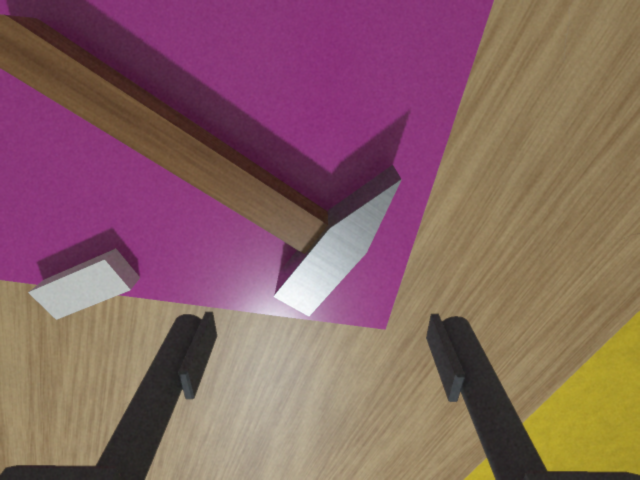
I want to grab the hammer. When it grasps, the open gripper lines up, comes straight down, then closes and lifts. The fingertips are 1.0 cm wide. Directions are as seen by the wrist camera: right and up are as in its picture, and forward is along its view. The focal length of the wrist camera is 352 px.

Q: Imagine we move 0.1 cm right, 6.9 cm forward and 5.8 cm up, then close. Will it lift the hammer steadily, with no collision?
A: No.
